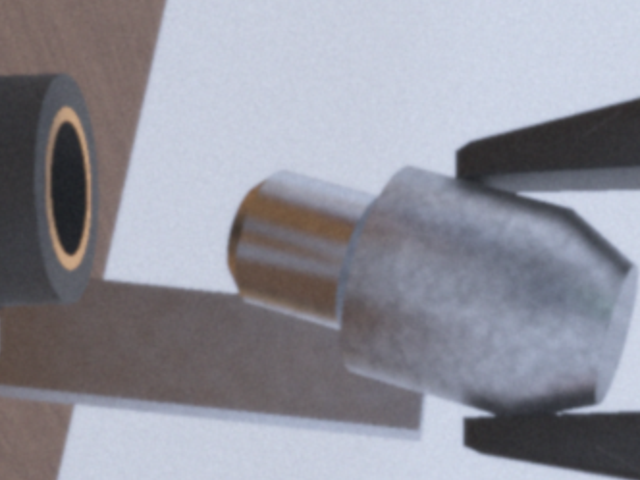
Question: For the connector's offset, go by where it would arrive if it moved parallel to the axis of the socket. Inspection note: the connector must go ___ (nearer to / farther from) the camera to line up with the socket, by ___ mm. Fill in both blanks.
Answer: Farther from, 4 mm
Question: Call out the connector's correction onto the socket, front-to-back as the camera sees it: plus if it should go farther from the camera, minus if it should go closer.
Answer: +4 mm
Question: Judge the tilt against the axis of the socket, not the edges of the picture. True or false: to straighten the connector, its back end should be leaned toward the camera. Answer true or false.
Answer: false
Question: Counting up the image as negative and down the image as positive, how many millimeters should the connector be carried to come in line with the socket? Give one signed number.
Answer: -5 mm
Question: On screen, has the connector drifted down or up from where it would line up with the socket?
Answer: Down
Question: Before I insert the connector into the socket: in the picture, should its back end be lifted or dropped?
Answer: Lifted
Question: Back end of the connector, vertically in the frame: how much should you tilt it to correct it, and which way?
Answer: 16°, up
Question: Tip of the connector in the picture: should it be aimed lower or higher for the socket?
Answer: lower
